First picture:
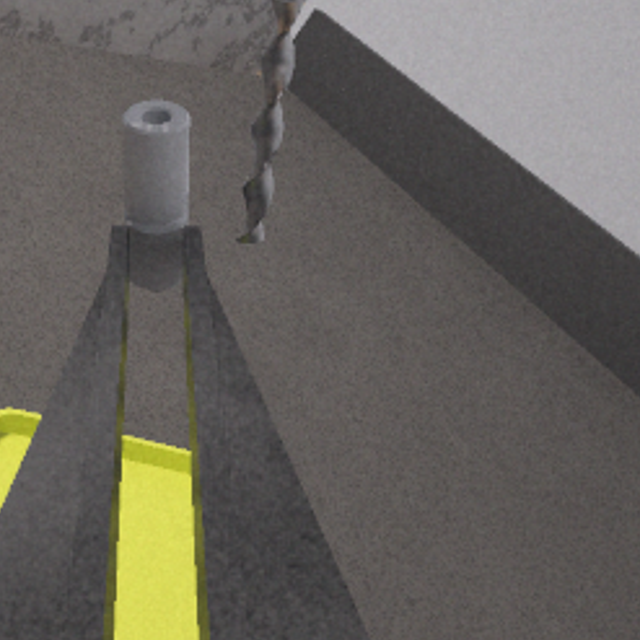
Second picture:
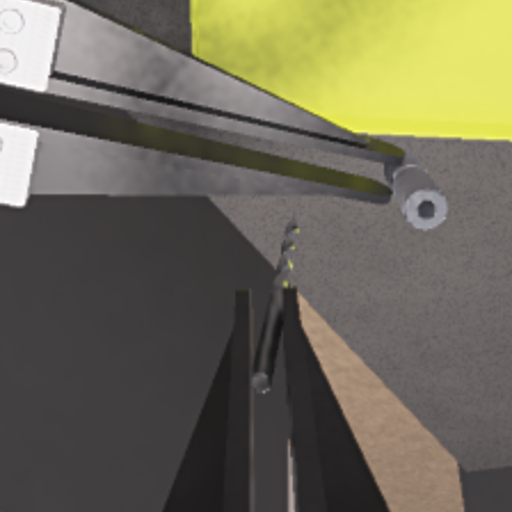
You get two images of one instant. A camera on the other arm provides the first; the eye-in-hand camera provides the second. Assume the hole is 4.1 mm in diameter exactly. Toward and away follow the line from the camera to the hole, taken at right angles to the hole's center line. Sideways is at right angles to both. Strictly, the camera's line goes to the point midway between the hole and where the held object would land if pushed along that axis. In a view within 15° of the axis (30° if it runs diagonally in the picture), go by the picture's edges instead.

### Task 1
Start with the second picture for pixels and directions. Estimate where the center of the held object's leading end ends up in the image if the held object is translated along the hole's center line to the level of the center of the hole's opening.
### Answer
(294, 223)
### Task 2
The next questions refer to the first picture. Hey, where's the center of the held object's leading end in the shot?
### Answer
(250, 238)
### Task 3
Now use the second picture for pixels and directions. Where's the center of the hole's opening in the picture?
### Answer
(426, 210)
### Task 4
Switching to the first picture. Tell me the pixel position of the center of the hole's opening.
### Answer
(156, 115)
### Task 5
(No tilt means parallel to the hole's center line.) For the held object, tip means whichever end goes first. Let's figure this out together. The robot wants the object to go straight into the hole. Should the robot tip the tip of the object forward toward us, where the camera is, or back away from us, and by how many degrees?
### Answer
Forward toward us, 8 degrees.
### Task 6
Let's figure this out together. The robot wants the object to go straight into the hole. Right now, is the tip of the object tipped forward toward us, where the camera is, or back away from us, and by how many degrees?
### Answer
Back away from us, 8 degrees.
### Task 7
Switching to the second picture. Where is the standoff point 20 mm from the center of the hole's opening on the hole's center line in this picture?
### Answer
(451, 251)
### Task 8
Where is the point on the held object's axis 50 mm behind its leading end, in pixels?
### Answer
(264, 364)
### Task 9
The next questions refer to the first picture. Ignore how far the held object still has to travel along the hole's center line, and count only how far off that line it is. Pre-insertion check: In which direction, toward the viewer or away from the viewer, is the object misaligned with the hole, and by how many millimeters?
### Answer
Toward the viewer, 25.4 mm
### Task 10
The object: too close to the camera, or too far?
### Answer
Too close
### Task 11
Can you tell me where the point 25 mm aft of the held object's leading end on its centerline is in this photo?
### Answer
(279, 43)
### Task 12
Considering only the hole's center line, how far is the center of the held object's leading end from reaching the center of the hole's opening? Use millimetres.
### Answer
0.3 mm
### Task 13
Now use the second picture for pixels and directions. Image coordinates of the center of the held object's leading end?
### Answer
(294, 224)
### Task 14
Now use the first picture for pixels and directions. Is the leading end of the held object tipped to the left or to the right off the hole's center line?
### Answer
Left
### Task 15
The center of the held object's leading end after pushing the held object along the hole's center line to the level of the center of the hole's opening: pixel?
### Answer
(249, 240)
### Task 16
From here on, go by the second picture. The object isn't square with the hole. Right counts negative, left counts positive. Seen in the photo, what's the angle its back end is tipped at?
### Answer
8°
